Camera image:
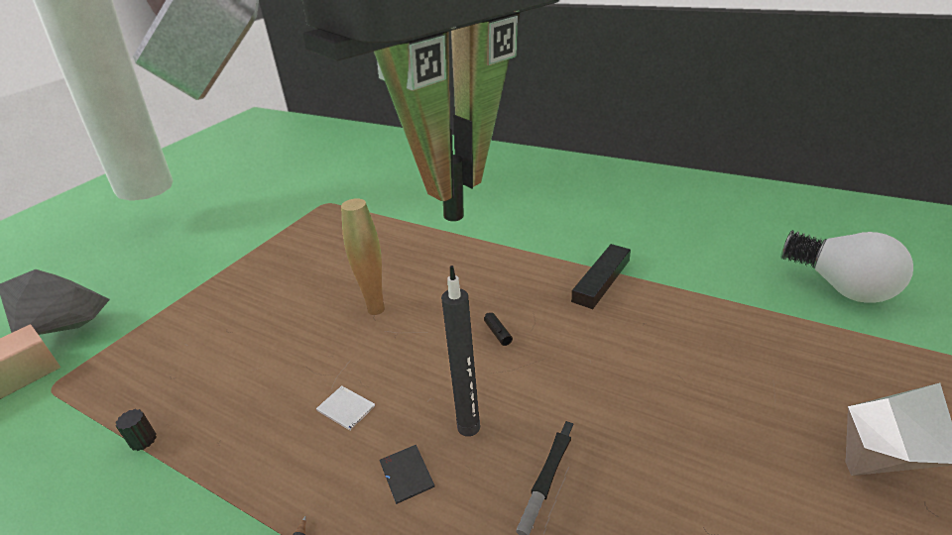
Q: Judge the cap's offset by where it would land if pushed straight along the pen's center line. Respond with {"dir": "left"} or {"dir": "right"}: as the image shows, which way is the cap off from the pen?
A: {"dir": "right"}

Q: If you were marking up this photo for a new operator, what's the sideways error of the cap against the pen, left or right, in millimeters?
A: Right, 3.6 mm

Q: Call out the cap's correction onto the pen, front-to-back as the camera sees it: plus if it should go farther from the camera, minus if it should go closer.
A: -2.1 mm

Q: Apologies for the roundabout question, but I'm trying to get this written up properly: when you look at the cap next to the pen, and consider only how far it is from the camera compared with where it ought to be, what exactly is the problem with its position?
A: It's too far from the camera
